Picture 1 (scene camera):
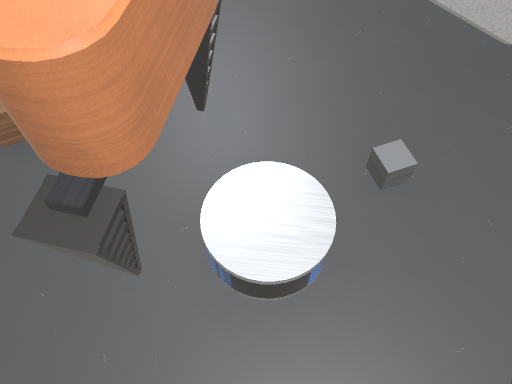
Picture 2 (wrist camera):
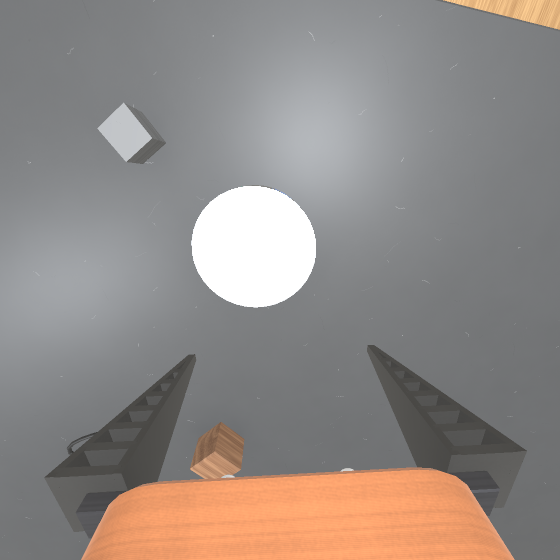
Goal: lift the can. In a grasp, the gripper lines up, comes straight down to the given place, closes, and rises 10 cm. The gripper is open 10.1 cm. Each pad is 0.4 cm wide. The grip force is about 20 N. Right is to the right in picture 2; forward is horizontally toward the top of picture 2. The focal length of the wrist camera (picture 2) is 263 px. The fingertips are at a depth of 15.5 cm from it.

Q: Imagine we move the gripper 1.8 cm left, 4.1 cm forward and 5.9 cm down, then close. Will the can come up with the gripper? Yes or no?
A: Yes

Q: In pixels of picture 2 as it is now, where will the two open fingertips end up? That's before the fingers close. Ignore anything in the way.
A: (186, 261) and (322, 254)

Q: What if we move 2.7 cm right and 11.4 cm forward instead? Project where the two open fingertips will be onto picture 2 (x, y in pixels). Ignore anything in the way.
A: (229, 138) and (460, 127)

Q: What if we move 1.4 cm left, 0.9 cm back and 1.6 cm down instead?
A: (182, 354) and (336, 346)

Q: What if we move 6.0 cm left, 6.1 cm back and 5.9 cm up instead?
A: (42, 552) and (265, 540)

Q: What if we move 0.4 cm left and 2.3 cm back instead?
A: (192, 388) and (355, 379)

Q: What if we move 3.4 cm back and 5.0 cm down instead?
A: (217, 352) and (341, 346)

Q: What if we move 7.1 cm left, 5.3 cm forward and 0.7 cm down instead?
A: (54, 269) and (242, 259)

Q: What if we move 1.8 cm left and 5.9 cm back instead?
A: (178, 430) and (330, 422)
